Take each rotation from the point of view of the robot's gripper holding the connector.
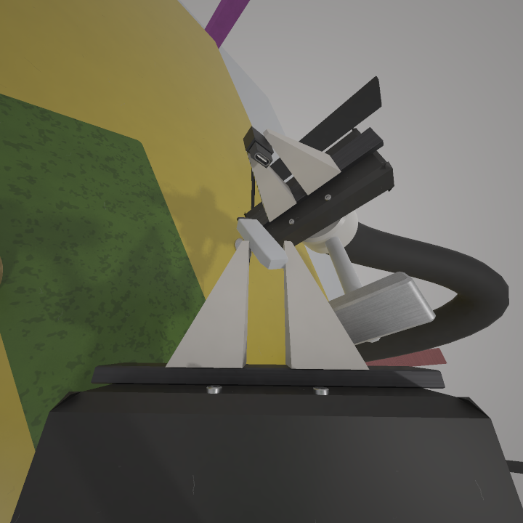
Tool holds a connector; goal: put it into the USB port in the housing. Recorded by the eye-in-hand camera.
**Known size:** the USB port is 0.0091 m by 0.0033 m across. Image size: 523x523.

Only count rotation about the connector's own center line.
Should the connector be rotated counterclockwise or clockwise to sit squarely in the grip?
counterclockwise
